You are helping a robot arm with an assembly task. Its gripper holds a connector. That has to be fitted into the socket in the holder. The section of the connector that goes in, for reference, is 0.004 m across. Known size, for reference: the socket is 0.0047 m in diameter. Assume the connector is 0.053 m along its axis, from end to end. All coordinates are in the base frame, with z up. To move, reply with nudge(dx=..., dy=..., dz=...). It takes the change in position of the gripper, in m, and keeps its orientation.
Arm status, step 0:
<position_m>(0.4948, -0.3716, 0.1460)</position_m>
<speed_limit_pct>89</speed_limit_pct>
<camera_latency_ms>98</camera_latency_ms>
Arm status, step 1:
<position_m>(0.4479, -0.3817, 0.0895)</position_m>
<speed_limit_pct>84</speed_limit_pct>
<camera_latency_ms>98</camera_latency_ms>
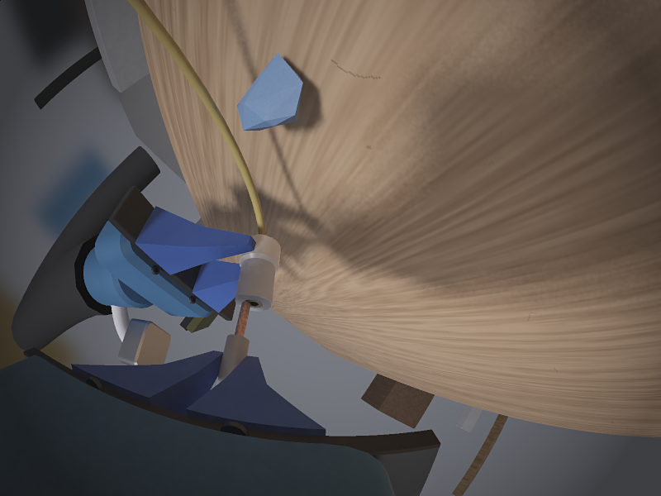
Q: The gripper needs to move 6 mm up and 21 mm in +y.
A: nudge(dx=0.0000, dy=0.0210, dz=0.0060)
